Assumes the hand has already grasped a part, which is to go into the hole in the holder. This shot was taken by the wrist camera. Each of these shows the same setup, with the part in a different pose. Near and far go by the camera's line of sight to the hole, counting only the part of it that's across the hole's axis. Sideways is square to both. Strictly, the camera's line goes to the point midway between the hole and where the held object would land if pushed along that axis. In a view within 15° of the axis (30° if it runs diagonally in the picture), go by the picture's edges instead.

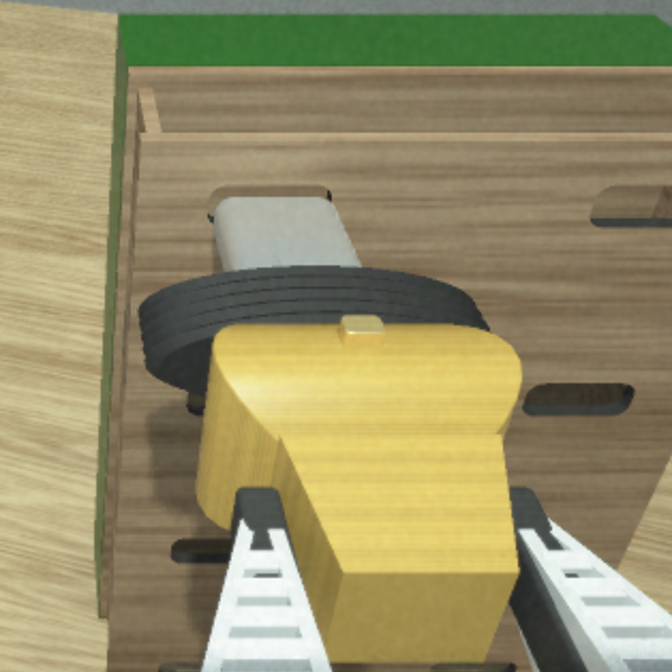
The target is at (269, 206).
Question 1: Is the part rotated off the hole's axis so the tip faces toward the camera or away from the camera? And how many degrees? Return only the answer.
0°
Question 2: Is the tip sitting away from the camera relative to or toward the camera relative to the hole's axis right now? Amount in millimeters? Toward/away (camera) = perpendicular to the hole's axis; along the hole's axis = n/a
0 mm
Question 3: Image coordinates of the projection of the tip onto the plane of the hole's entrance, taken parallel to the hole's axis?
(269, 206)

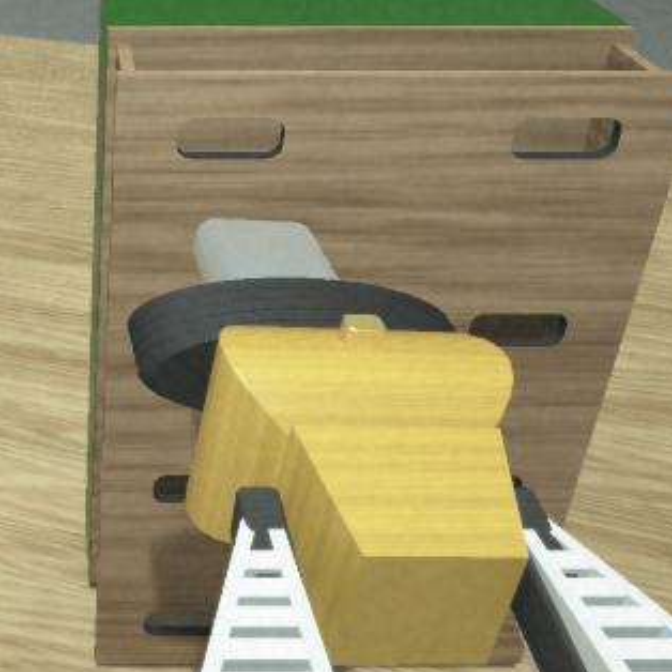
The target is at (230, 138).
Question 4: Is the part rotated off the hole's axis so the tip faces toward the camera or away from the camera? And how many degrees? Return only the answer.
0°
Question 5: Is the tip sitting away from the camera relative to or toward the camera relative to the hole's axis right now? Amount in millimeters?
away, 4 mm
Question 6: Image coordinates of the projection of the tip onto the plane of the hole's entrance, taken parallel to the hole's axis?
(221, 157)

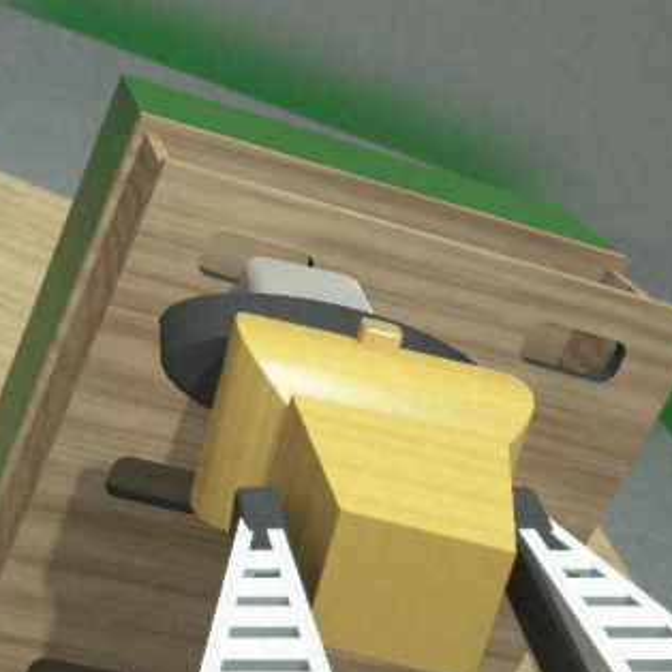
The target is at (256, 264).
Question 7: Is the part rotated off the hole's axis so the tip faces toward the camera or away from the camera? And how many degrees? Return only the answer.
away, 9°
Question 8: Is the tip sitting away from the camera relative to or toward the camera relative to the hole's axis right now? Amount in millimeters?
away, 5 mm
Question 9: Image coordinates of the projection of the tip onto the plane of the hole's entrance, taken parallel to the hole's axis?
(288, 271)

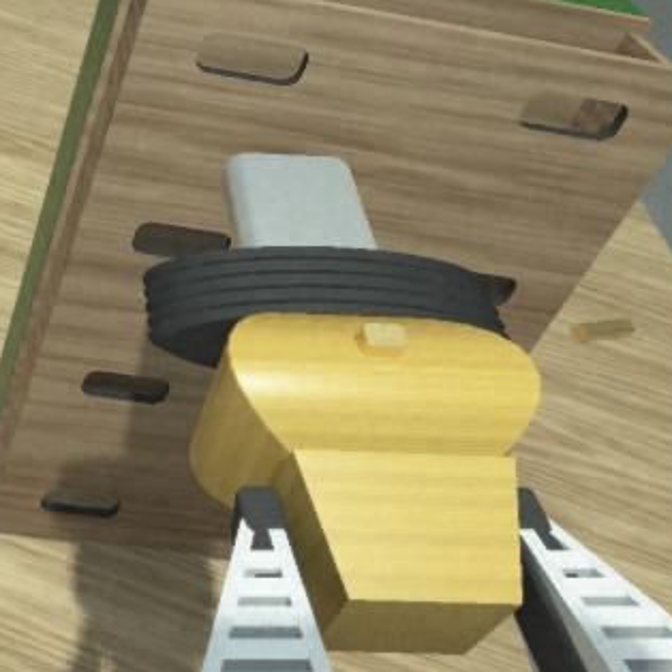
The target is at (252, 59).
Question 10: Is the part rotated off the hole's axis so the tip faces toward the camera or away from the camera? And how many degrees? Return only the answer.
toward, 8°
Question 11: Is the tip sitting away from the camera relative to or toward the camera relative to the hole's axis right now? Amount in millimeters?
away, 3 mm
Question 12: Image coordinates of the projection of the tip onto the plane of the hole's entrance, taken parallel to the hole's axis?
(247, 74)

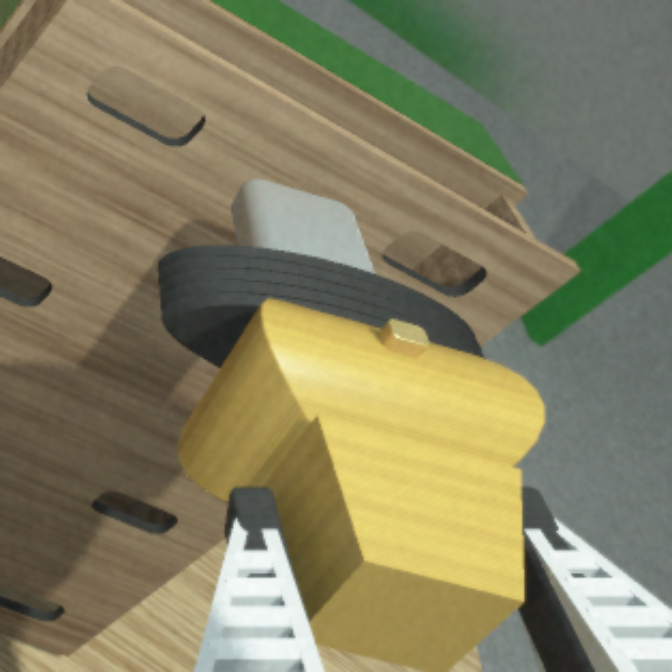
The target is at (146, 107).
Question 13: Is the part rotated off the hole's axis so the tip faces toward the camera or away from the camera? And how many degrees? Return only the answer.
away, 1°
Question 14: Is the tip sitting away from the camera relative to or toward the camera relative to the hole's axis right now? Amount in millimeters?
away, 23 mm
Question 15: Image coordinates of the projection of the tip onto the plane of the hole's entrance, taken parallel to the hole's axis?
(280, 175)

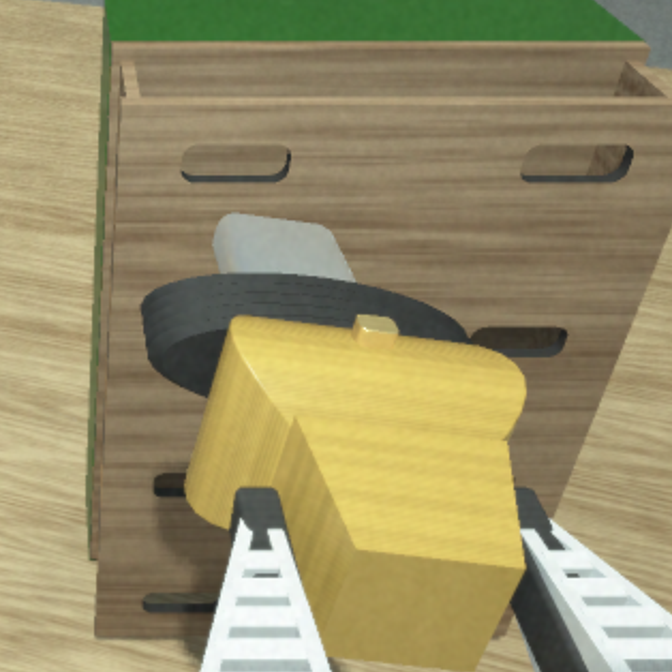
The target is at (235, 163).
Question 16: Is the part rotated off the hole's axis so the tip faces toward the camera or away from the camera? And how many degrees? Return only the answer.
away, 5°
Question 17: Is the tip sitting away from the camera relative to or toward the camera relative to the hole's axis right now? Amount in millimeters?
0 mm
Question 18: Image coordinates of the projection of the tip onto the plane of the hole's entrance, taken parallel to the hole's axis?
(244, 160)

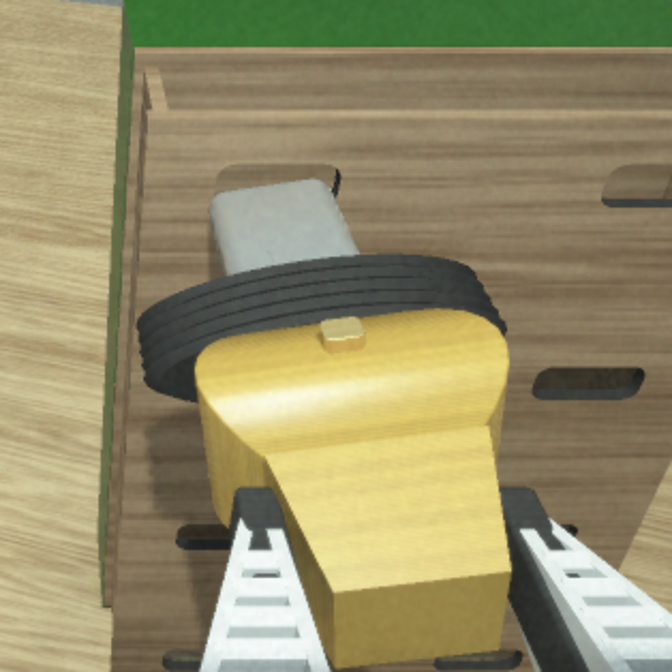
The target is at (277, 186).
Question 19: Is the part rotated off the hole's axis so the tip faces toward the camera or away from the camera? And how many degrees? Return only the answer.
toward, 3°
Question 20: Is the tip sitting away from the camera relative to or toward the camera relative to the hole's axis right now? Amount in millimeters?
away, 1 mm
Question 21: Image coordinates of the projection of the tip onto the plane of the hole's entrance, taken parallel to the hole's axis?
(264, 193)

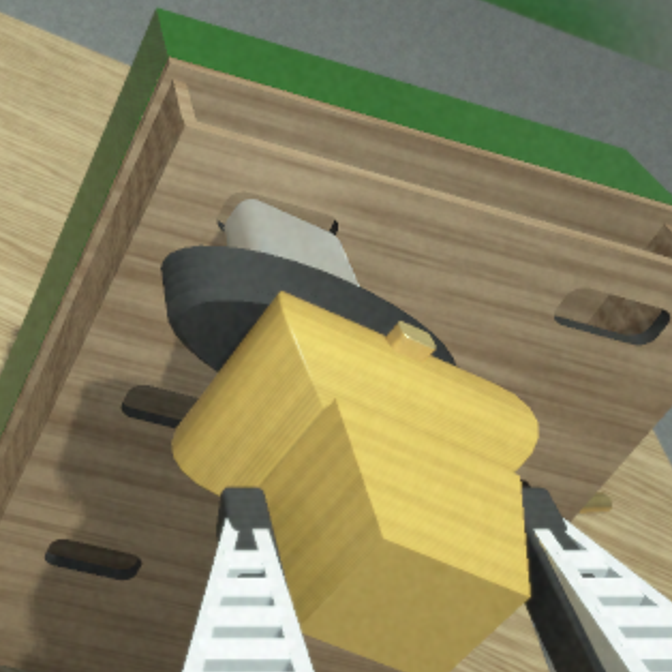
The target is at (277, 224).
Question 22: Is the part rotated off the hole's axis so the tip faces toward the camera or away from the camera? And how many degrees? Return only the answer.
away, 3°
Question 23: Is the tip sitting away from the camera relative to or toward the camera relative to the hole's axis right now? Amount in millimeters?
0 mm
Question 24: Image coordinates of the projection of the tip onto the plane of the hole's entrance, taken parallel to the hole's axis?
(277, 223)
